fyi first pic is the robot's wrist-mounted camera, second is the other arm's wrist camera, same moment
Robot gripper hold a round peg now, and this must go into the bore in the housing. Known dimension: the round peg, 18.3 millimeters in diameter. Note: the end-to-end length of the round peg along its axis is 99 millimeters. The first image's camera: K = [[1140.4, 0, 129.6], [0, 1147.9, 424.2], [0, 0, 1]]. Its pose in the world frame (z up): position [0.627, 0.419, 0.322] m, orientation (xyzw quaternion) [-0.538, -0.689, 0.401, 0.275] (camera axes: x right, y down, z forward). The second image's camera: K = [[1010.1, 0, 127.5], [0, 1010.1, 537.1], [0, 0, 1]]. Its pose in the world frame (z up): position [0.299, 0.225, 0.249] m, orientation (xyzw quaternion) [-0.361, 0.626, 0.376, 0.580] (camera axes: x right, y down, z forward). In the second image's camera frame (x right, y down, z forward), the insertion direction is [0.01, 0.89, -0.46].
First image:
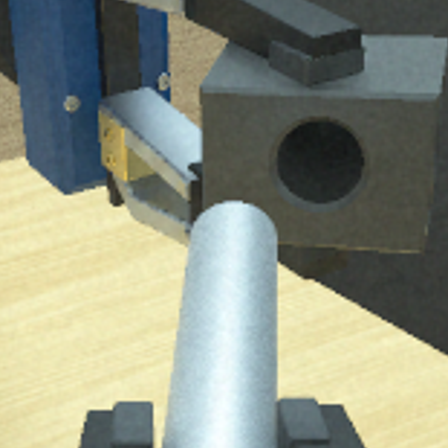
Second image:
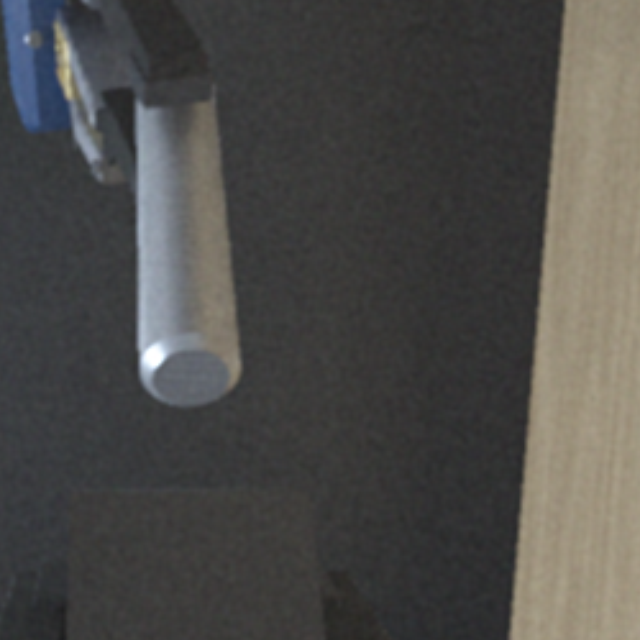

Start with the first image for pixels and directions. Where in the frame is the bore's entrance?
(318, 165)
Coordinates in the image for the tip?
(233, 238)
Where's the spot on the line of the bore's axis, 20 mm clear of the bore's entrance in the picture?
(305, 203)
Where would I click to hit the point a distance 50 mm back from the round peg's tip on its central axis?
(224, 370)
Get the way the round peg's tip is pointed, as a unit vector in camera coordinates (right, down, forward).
[0.10, -0.59, 0.80]
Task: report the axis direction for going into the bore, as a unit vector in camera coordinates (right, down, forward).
[0.27, -0.57, 0.78]
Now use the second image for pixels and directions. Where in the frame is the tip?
(190, 378)
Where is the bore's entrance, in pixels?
(170, 560)
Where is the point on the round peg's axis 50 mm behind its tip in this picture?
(181, 210)
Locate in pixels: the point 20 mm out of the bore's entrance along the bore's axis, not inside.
(167, 465)
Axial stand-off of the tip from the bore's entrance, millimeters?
30.4 mm
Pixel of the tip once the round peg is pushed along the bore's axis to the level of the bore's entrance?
(197, 525)
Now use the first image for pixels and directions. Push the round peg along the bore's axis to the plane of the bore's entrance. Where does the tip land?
(259, 179)
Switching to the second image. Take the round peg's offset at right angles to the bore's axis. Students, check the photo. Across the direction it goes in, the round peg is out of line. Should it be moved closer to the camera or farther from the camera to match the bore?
Farther
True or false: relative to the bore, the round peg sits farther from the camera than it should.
False
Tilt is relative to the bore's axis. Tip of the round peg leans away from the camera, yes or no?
No
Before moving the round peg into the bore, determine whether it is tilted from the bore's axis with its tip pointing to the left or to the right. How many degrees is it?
0°
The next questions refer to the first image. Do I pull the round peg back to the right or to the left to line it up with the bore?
right
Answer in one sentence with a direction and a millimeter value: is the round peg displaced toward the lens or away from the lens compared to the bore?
It is displaced 8.1 mm away from the lens.
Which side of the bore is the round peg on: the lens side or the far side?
the far side
